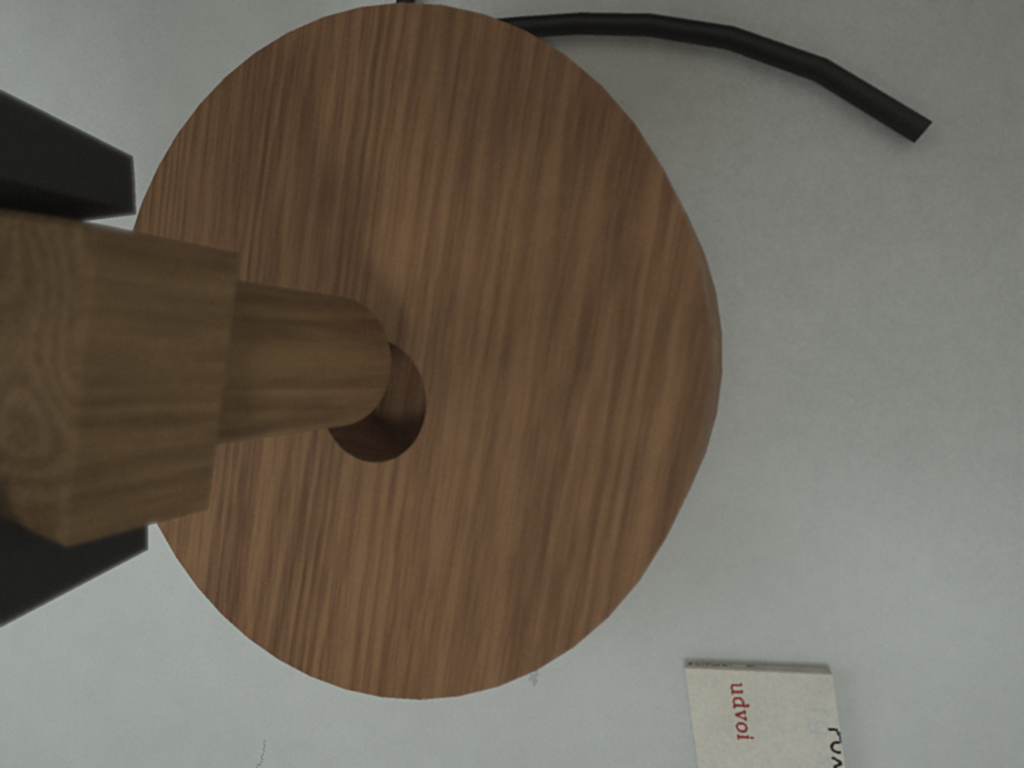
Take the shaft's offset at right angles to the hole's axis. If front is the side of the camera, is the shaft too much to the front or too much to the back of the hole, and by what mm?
Too much to the front, 1.5 mm.
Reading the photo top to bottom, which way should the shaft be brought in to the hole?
Toward the bottom
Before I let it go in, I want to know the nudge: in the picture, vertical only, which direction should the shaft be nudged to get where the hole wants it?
Down
